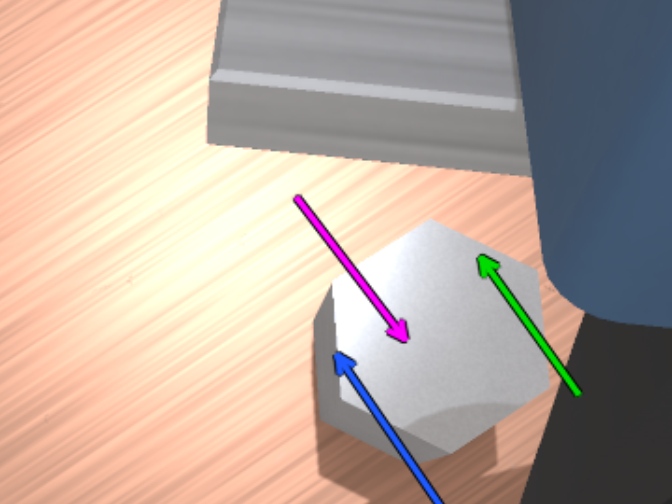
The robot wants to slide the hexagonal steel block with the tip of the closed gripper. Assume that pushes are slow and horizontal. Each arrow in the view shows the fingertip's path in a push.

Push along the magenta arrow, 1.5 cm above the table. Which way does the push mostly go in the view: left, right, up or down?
down

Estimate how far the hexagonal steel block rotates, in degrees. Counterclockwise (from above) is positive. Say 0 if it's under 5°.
0
